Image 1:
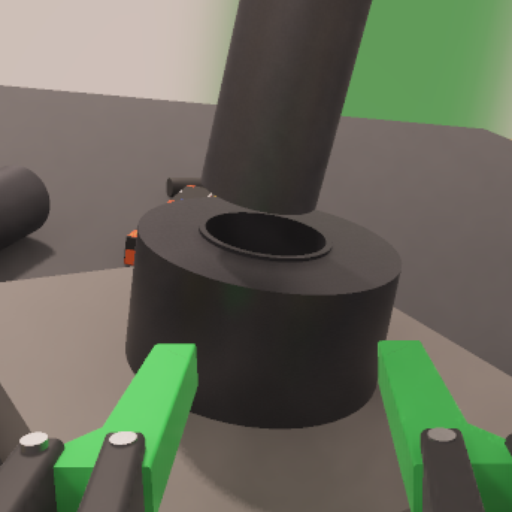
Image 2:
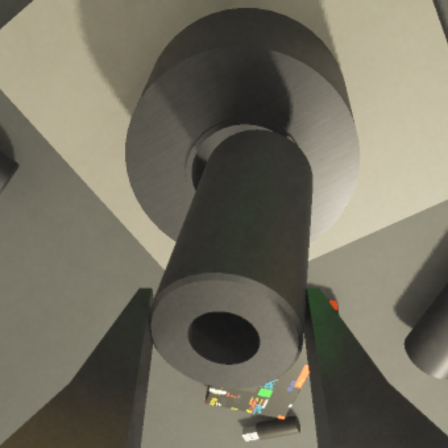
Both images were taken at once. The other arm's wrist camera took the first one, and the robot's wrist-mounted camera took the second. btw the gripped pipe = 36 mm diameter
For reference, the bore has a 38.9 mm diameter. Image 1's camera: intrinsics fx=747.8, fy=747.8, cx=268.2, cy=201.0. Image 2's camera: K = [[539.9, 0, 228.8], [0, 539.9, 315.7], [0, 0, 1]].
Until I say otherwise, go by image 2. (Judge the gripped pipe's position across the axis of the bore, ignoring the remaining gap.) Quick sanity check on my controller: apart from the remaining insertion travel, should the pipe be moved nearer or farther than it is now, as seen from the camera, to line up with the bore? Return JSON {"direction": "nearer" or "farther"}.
{"direction": "farther"}

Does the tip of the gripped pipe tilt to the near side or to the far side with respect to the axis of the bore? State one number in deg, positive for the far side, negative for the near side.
2

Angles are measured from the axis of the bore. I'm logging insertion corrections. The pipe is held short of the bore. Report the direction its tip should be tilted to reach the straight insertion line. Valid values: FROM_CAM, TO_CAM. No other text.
TO_CAM

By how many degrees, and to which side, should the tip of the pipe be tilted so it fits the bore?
5° to the left
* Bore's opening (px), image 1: [265, 232]
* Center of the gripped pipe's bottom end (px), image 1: [258, 191]
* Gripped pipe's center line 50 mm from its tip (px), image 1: [298, 27]
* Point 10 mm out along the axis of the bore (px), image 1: [270, 202]
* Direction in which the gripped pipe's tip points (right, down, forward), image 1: [-0.23, 0.92, 0.32]
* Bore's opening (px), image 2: [245, 176]
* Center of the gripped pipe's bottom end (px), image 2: [258, 182]
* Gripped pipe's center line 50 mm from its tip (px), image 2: [238, 273]
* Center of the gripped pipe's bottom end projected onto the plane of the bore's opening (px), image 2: [259, 160]
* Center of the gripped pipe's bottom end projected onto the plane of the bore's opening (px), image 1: [251, 237]

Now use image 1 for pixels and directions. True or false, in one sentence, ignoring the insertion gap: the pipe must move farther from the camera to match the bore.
True, it must move farther from the camera.

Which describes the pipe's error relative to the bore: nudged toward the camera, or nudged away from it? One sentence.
It's nudged toward the camera.

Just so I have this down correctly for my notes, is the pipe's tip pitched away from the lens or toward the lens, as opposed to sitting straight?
Away

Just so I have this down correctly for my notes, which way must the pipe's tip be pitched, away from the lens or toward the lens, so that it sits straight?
Toward
